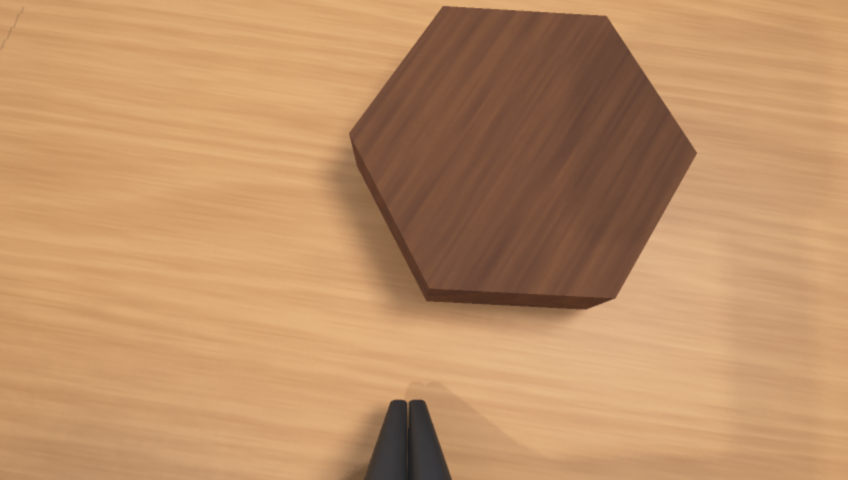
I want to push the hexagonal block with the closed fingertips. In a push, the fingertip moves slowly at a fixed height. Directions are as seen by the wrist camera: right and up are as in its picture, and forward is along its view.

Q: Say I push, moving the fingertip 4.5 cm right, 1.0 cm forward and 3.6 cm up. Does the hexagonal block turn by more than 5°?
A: Yes
